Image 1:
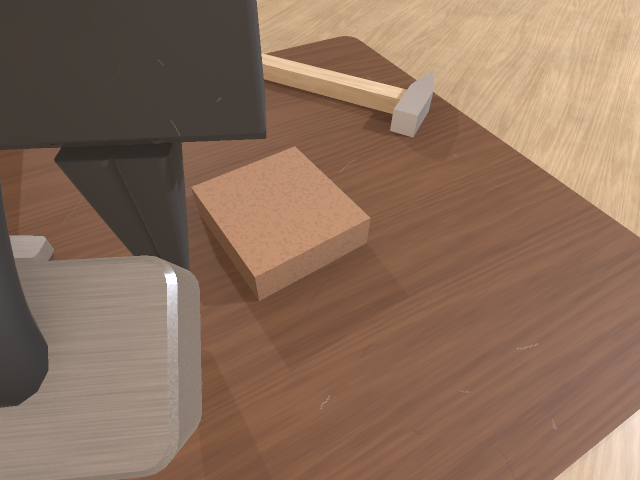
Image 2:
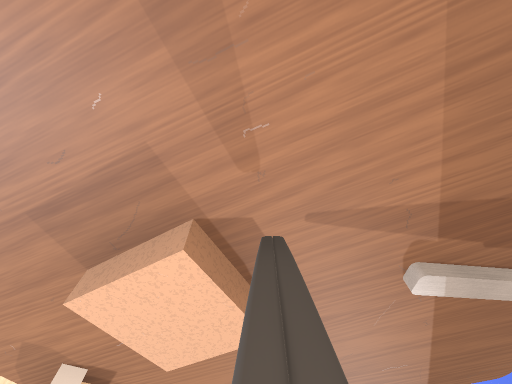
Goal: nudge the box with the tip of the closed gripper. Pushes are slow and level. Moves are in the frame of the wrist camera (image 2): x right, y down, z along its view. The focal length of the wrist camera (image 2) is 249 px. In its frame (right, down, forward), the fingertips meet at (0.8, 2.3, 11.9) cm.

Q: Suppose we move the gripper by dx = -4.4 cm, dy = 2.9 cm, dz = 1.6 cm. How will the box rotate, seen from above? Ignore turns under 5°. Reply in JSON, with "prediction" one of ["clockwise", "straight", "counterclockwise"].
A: {"prediction": "counterclockwise"}
